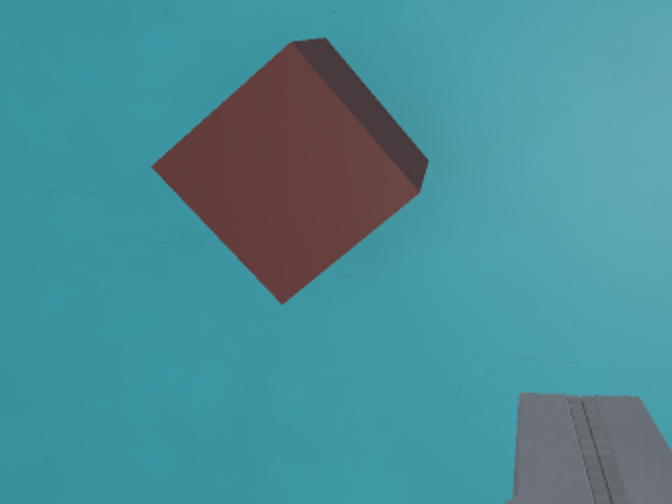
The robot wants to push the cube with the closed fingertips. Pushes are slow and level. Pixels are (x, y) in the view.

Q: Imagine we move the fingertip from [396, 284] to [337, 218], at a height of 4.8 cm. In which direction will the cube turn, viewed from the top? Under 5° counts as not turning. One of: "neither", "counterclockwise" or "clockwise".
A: neither
